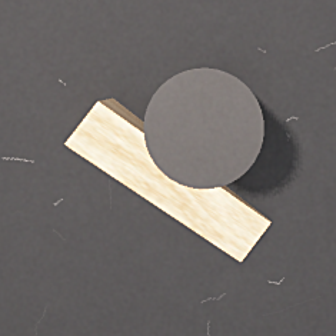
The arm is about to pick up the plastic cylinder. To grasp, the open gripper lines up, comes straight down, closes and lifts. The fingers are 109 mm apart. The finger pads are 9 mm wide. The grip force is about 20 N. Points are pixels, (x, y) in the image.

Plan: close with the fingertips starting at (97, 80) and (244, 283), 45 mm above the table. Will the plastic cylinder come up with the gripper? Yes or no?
No
